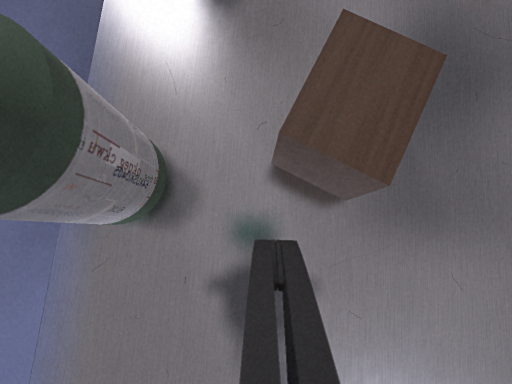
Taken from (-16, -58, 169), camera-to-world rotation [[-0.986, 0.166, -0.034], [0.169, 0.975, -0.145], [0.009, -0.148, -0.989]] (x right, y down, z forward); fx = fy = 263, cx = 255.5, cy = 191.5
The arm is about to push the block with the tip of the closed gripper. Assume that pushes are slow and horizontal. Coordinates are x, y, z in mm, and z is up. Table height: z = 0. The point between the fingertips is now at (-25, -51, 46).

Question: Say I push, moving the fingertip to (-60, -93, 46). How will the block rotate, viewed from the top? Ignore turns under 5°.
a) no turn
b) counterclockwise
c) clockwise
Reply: a

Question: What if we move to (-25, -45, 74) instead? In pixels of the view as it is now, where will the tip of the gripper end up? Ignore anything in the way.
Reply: (285, 265)

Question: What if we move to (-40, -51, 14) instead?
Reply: (295, 236)

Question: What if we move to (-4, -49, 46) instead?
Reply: (231, 256)

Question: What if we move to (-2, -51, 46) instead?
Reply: (224, 252)

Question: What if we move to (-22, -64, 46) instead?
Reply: (263, 216)

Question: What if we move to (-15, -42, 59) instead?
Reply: (258, 270)

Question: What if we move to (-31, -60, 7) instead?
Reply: (277, 224)
